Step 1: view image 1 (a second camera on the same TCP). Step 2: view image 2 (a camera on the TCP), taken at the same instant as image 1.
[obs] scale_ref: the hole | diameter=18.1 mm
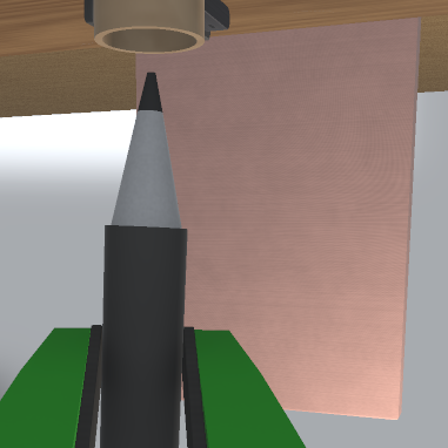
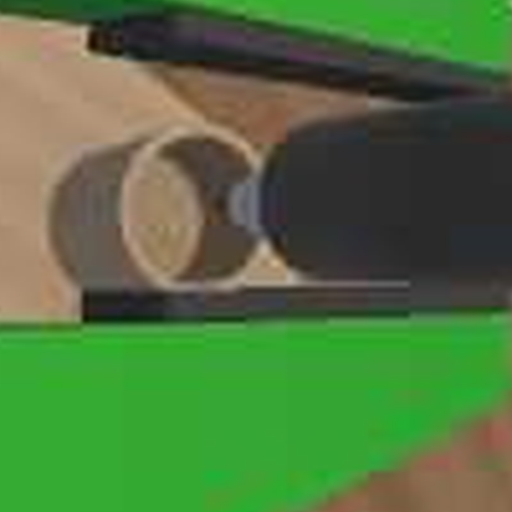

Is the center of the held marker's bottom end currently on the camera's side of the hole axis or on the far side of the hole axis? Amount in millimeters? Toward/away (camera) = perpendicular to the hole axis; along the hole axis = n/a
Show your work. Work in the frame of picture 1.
Picture 1: leading end at (151, 72), hole at (149, 41)
Picture 2: leading end at (223, 205), hole at (199, 210)
Let g be the gap along the axis, d the offset away from picture 1's camera, and s the offset to the right in picture 1
s ≈ 0.3 mm
In picture 1 it looks 5.7 mm out along the axis: 0.97 g + 0.23 d = 5.7
In picture 2 it looks 3.0 mm out along the axis: 0.38 g + 0.91 d + 0.15 s = 3.0
Solving: g = 5.7 mm, d = 0.9 mm
Final answer: Far side, 0.9 mm

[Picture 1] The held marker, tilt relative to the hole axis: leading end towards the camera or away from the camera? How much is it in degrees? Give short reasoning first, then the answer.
Leading end at (151, 72)
50 mm back along its center line: (143, 328)
If it were straight, that would be at (154, 327)
The difference has a component of 0.5 px towards the camera
At about 0.66 px/mm, that's 0.5 / 0.66 = 0.8 mm
Its tail end leans asin(0.8 / 50) = 1° that way, so its leading end points away from the camera
Final answer: Away, 1 degree
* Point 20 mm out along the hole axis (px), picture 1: (150, 148)
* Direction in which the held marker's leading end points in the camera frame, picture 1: [0.04, -0.99, -0.16]
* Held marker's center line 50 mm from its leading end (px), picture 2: (426, 194)
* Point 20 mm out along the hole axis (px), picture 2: (265, 199)
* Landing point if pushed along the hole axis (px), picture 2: (205, 208)
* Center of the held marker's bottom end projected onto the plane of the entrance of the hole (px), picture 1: (151, 42)

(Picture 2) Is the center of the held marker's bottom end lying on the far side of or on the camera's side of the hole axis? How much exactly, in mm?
Far side, 0.9 mm

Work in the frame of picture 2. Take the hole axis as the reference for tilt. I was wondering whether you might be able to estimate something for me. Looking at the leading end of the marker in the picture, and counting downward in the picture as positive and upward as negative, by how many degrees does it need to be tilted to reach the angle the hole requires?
+2°

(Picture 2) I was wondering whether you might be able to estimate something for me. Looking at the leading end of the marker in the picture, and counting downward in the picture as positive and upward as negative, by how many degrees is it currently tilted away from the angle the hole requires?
-2°
